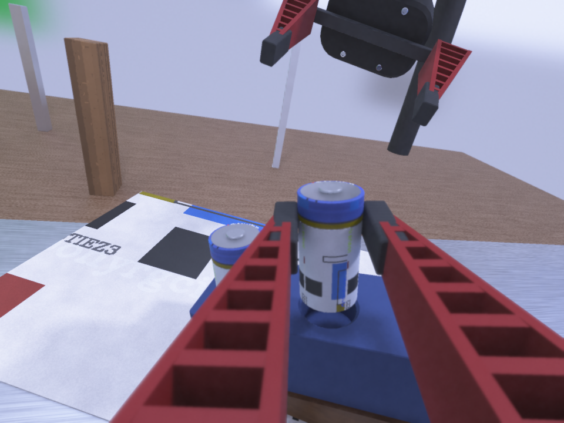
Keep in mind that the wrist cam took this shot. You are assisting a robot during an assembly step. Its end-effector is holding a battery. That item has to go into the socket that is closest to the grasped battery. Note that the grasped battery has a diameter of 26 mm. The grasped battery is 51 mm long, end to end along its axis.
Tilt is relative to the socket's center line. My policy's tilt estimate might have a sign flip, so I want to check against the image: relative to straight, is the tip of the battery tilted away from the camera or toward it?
The tip is tilted toward the camera.
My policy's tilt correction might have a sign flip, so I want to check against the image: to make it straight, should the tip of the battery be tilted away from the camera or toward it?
The tip should be tilted away from the camera.
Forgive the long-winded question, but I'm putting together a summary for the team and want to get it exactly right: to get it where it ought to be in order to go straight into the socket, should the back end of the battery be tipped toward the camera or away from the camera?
Toward
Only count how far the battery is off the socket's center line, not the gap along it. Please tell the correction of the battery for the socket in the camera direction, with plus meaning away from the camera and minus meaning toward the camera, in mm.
+5.3 mm
